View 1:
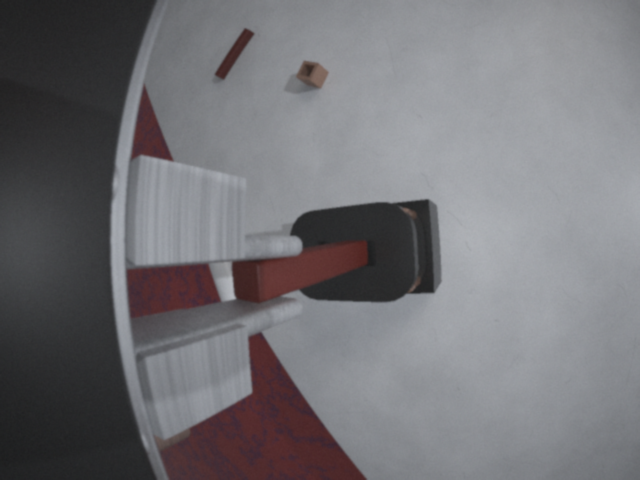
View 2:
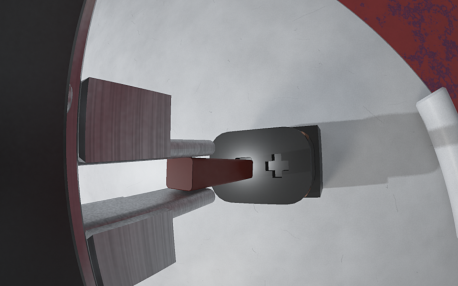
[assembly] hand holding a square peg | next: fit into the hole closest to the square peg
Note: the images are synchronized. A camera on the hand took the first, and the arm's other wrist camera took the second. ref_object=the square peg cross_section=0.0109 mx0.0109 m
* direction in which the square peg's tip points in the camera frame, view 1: [0.55, -0.08, 0.83]
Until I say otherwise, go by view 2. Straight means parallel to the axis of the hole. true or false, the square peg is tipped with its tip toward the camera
false
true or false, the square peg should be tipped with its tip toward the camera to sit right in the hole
true
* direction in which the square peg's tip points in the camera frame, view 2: [0.39, 0.08, 0.92]
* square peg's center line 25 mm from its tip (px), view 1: (326, 260)
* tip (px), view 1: (356, 252)
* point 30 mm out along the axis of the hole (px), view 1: (332, 259)
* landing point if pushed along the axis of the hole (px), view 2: (246, 168)
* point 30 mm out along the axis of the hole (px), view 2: (219, 171)
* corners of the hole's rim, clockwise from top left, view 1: (351, 242), (374, 240), (375, 265), (352, 266)
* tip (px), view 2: (244, 168)
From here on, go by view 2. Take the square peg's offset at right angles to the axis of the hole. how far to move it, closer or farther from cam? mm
farther, 1.8 mm
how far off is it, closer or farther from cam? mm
closer, 1.8 mm
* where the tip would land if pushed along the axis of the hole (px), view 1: (359, 252)
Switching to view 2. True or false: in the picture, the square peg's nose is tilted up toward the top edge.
False
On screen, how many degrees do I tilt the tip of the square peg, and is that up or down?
2°, up
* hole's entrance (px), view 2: (243, 166)
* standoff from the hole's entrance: 3.3 mm
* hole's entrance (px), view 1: (363, 253)
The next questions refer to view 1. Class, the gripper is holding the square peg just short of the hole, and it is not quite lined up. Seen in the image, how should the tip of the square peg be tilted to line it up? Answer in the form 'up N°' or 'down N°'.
down 2°
